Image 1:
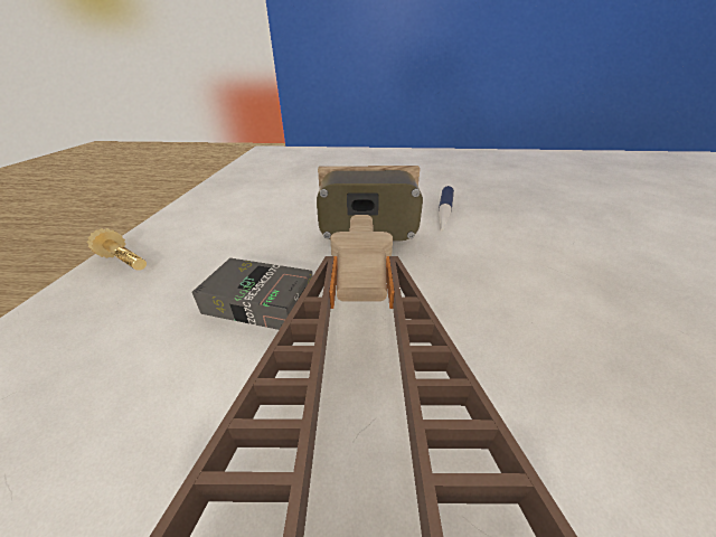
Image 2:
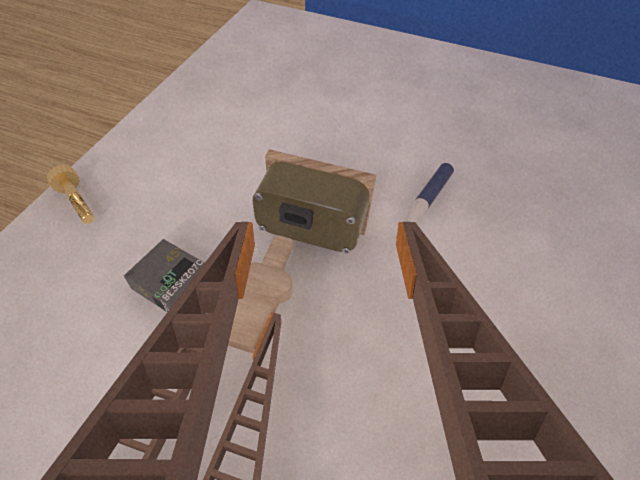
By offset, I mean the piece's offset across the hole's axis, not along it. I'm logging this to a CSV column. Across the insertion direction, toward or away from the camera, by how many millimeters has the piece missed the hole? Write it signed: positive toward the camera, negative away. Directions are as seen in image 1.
-1.4
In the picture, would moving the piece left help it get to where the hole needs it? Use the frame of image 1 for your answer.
No
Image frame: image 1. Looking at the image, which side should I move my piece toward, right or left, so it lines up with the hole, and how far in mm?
Right, 0.9 mm
